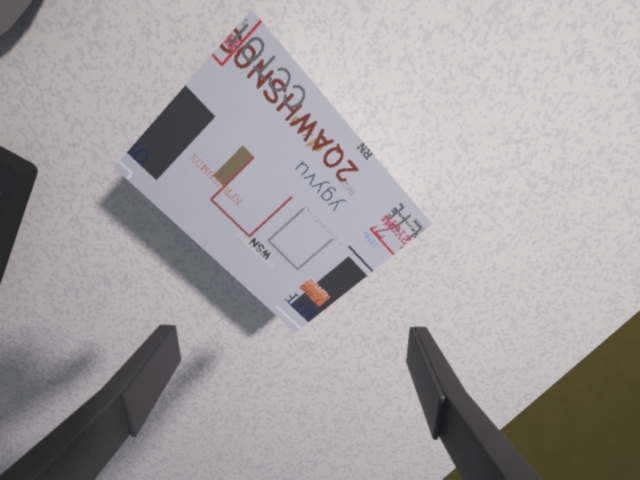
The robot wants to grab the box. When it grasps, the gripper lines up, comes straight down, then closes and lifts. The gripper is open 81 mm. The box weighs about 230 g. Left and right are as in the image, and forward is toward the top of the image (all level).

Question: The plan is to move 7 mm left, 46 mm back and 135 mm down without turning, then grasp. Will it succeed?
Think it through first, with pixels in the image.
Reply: Open fingertips: (248, 284) and (352, 285)
Their height above the table: 14 mm
Way in: clear.
The fingers overlap it by 39 mm from their tips.
They meet a corner or a slope.
That's too steep for friction to hold.
Answer: No.
